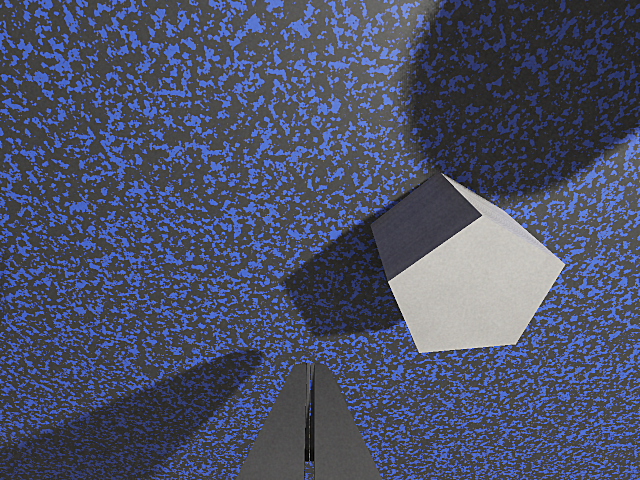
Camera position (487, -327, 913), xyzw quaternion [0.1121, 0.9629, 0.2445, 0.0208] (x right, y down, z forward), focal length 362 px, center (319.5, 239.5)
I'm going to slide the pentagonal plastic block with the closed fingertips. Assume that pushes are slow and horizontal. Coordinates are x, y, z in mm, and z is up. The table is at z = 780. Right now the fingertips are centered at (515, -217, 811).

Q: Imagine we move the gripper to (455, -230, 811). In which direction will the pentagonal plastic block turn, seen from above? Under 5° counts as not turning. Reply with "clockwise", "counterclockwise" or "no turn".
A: counterclockwise
